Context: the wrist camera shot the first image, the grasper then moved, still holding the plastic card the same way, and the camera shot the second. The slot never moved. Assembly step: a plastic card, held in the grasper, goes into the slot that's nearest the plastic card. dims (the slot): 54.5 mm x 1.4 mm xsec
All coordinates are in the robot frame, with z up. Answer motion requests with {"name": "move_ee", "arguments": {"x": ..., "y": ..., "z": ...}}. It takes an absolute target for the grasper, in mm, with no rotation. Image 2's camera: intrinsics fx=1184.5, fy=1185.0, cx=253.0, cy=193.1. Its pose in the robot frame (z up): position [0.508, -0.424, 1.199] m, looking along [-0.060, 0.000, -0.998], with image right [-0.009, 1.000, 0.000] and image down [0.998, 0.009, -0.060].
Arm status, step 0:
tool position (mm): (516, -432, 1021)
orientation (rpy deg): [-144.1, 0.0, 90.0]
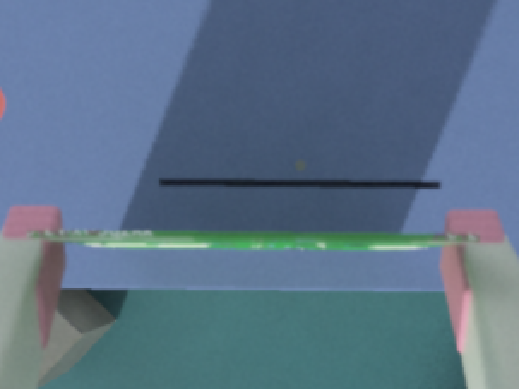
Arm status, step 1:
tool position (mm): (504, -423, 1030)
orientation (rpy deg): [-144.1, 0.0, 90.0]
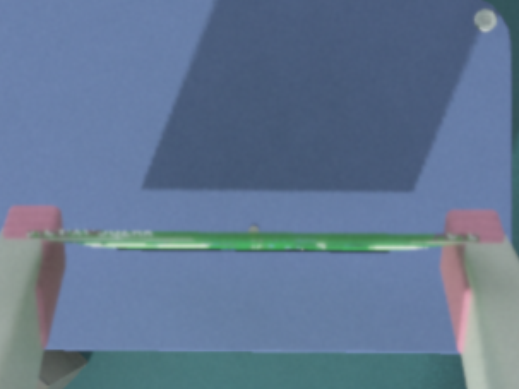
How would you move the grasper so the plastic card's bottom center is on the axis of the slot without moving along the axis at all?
{"name": "move_ee", "arguments": {"x": 504, "y": -423, "z": 1030}}
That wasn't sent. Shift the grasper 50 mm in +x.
{"name": "move_ee", "arguments": {"x": 554, "y": -423, "z": 1030}}
